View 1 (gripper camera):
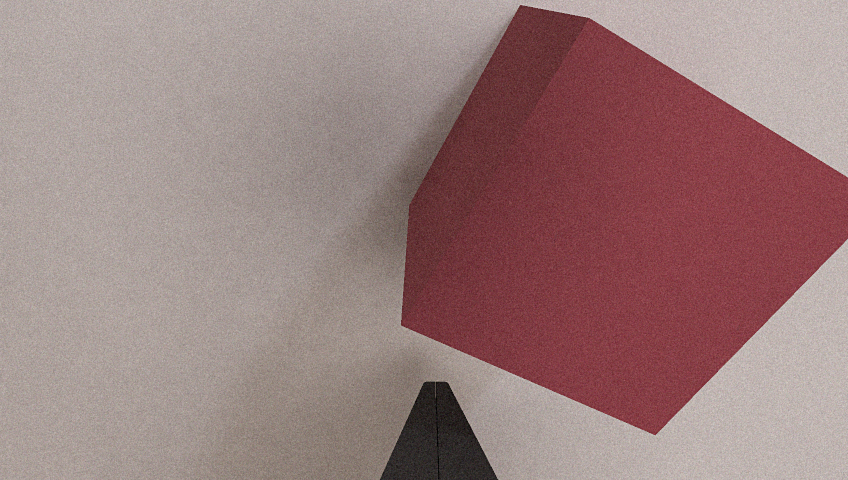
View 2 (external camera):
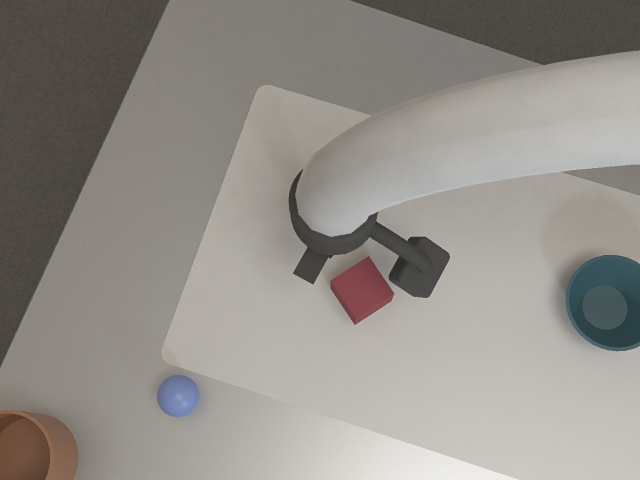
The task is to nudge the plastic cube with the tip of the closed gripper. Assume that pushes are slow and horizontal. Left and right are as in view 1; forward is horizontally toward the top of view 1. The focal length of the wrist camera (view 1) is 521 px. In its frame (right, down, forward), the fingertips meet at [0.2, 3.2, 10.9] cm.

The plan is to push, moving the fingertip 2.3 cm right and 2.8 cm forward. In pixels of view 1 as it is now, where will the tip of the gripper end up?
[563, 279]

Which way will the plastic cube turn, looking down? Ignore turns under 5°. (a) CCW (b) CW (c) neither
a

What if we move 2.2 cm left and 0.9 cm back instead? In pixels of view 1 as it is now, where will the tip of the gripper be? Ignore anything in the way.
[331, 426]
